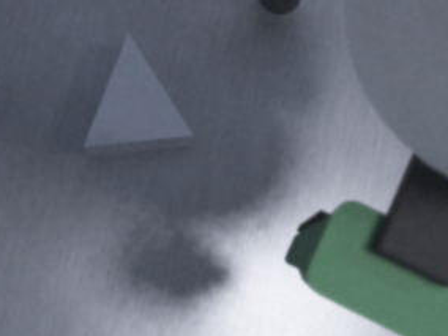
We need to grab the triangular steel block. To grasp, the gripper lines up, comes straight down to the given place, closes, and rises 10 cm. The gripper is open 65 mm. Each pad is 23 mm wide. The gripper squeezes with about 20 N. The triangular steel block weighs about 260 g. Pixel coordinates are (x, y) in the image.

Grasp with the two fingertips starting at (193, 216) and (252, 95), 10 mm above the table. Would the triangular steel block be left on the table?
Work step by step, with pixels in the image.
Way in: clear.
Between the pads: nothing. They close 4 mm to the side of it.
Answer: Yes.
